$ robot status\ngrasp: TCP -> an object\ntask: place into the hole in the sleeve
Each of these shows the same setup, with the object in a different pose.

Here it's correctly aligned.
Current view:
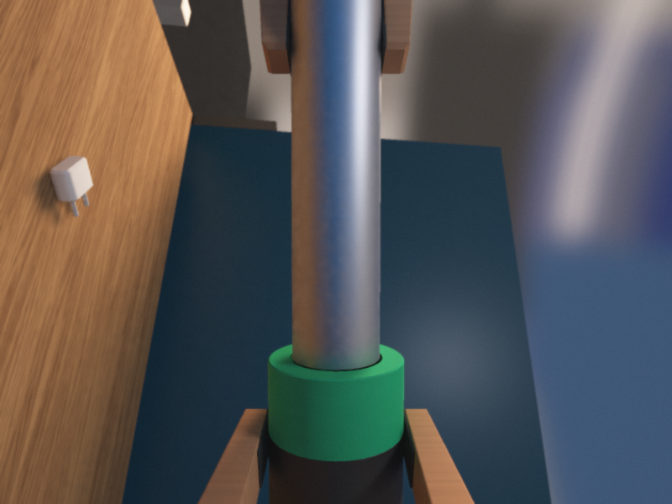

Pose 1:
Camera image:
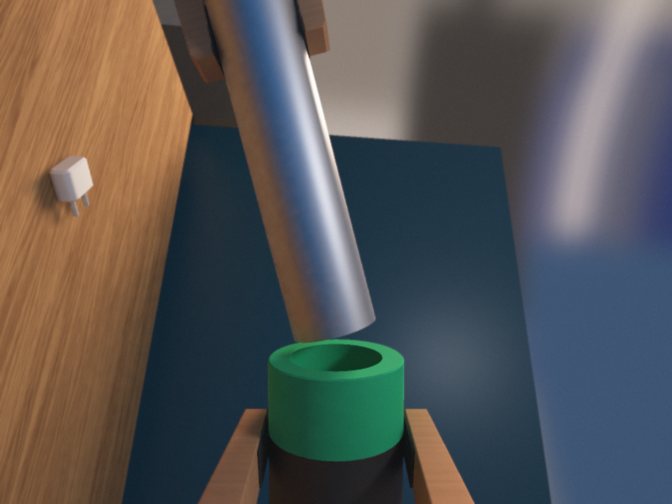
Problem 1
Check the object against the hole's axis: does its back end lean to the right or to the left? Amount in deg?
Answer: 14.5° left
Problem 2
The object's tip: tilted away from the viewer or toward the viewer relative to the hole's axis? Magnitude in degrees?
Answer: 0.8° toward
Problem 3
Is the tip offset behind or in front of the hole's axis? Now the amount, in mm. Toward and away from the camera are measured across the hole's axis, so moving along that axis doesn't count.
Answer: 5.2 mm behind

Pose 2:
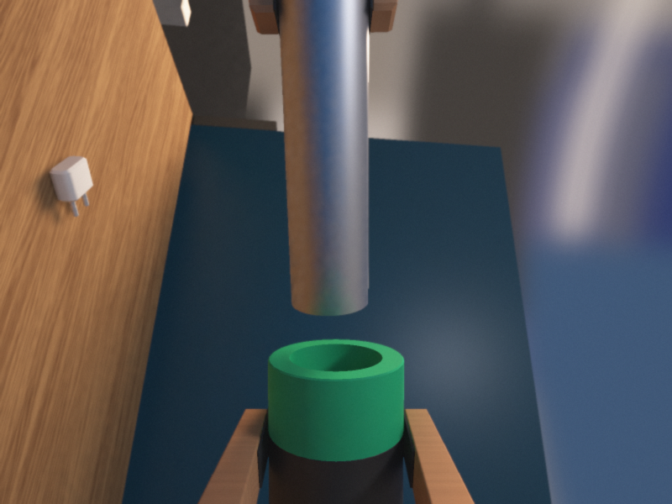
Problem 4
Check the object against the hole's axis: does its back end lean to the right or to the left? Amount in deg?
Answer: 1.0° left
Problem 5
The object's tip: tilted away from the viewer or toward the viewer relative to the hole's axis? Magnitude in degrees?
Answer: 11.3° away
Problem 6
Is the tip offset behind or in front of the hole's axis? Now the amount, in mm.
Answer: 17.8 mm behind

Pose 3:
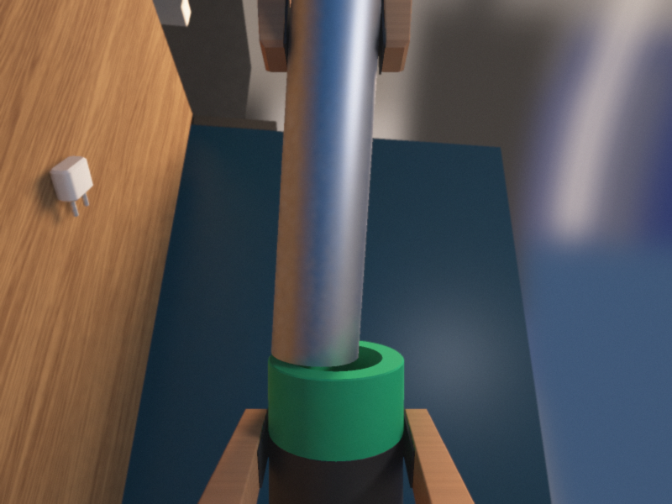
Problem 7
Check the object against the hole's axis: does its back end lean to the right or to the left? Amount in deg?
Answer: 3.6° right
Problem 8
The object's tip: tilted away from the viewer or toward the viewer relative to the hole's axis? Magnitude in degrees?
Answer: 0.1° away
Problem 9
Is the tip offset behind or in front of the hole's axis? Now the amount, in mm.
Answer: 0.5 mm behind

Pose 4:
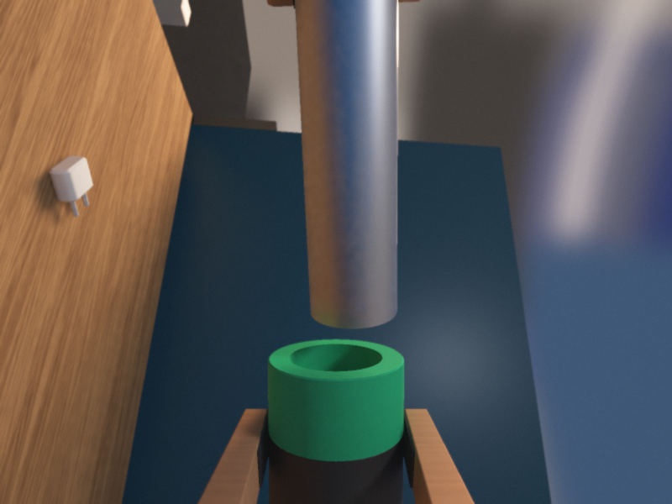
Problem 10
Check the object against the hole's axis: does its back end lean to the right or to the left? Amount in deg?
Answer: 1.6° left
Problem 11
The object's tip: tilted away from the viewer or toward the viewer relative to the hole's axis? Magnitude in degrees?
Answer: 12.1° away
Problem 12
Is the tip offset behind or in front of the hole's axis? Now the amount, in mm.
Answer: 2.4 mm behind

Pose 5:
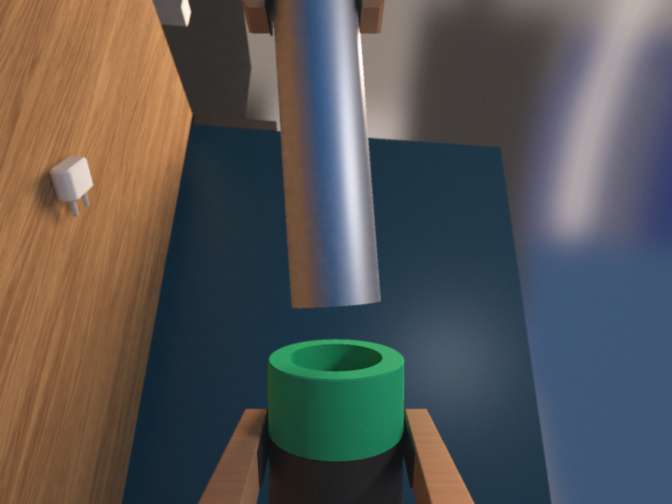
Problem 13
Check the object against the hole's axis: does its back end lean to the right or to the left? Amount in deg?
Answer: 4.1° left
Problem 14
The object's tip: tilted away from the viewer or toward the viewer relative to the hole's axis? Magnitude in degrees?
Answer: 6.7° toward
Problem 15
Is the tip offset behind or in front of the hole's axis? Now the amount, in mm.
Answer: 2.3 mm in front
